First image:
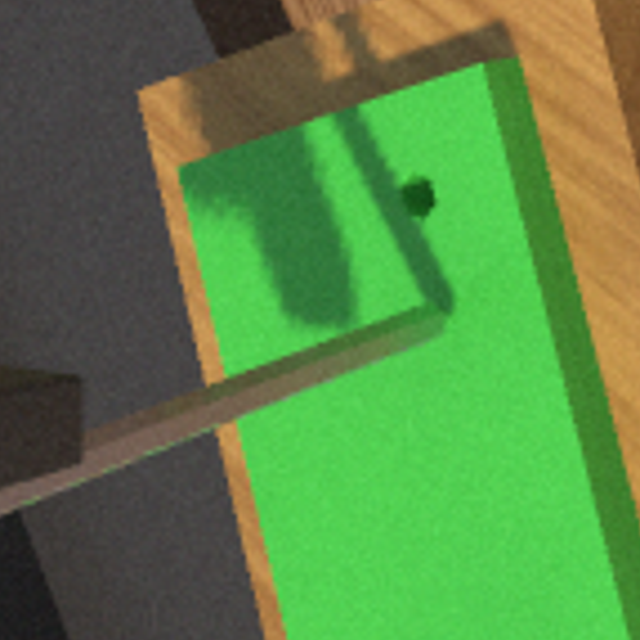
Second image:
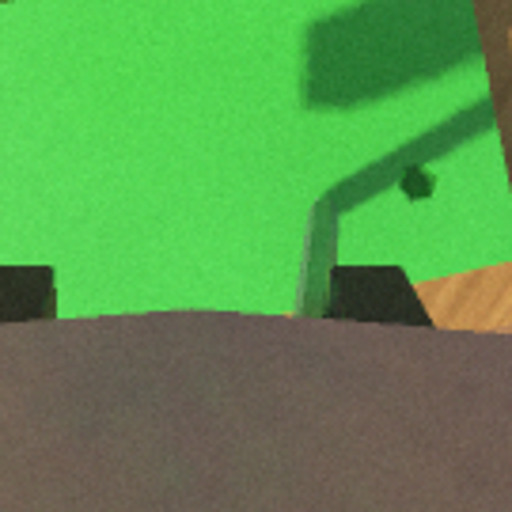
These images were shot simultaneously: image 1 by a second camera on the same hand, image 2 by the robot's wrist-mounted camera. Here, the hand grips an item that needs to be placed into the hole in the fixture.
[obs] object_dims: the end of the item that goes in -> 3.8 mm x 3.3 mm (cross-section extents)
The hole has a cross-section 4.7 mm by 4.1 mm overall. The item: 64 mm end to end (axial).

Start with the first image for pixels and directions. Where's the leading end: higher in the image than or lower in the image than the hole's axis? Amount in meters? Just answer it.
0.012 m lower
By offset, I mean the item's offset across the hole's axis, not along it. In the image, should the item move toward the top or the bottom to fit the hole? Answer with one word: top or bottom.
top
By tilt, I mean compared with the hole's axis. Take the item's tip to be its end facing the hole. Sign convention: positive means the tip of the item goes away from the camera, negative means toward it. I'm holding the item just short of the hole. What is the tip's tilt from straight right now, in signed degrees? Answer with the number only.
-4
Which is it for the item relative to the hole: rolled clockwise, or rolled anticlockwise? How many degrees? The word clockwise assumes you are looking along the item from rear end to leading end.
Can't tell exactly from this view: somewhere between 23 degrees clockwise and 6 degrees anticlockwise. I'd look again from closer, or from another side.
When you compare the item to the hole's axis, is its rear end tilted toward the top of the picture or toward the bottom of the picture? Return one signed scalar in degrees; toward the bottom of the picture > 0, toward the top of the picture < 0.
+2
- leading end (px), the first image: (434, 319)
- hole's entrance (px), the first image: (416, 196)
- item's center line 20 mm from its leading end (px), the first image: (271, 383)
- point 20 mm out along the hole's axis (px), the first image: (262, 233)
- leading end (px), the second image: (323, 211)
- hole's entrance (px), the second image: (419, 182)
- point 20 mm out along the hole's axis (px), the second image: (437, 229)
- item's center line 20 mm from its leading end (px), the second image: (319, 251)
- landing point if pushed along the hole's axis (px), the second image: (323, 207)
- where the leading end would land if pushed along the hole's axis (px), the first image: (447, 315)
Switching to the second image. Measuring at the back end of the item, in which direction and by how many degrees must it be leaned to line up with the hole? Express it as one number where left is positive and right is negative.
-2°
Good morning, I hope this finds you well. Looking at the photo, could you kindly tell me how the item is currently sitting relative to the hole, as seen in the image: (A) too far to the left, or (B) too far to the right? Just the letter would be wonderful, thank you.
A
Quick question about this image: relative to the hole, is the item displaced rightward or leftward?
It's displaced leftward.
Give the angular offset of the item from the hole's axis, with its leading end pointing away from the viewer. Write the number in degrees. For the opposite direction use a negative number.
+4
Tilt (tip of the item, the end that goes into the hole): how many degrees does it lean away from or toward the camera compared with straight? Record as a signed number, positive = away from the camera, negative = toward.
4°
